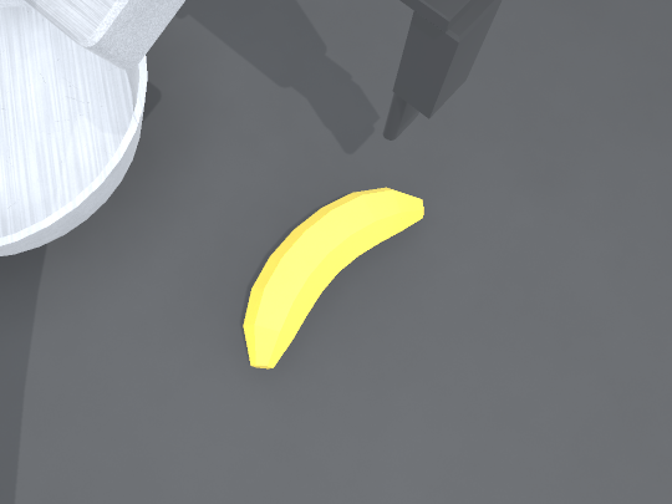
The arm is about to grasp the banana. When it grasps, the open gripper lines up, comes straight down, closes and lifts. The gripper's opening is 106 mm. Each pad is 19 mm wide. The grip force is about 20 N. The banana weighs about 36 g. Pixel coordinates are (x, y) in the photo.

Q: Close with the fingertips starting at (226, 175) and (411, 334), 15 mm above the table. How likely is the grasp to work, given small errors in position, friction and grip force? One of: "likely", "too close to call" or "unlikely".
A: too close to call
